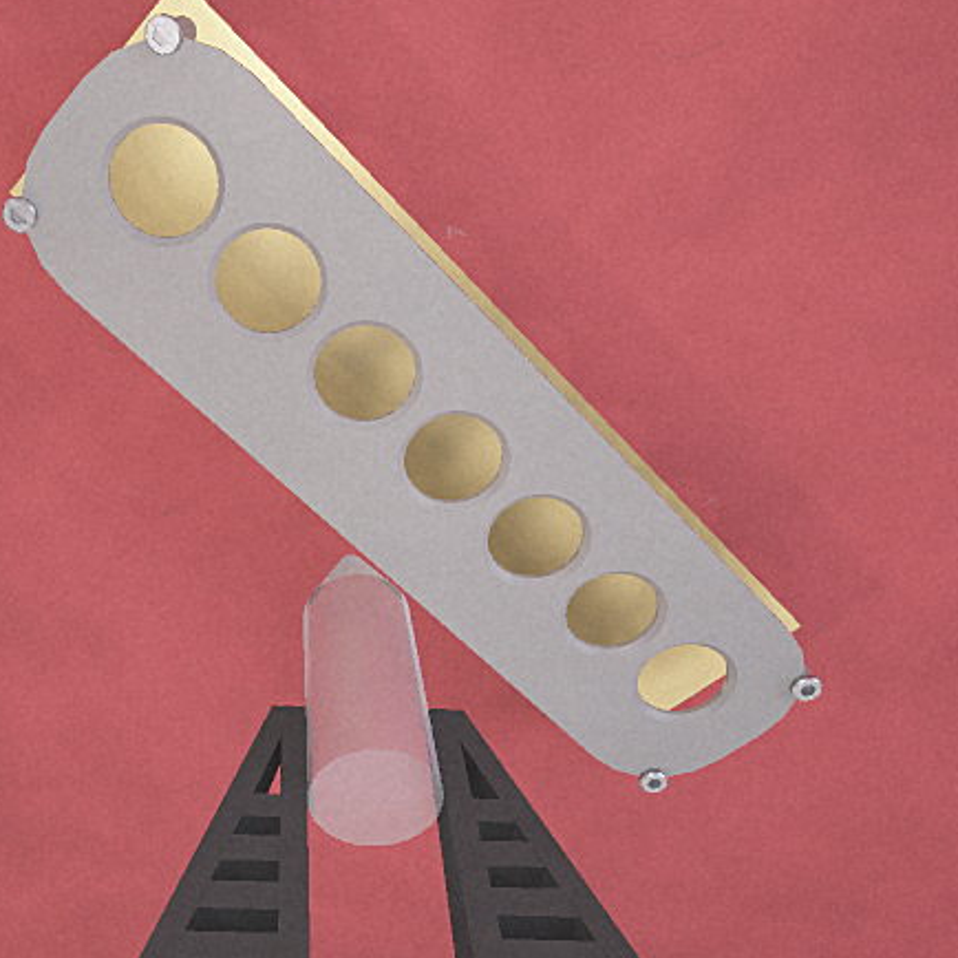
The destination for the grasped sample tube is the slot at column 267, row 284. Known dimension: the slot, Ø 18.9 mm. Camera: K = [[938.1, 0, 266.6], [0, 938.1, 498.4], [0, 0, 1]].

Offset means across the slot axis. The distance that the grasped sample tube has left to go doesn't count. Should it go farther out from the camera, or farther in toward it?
Farther in toward the camera, 35 mm.
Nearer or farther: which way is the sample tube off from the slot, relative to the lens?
Farther
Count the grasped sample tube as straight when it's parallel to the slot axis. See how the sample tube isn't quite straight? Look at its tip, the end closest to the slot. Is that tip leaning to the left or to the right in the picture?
Left
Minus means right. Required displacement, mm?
16 mm
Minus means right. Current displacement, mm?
-16 mm
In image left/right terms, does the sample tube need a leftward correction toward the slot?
Yes
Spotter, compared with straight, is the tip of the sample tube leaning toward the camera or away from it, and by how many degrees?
Toward the camera, 2°
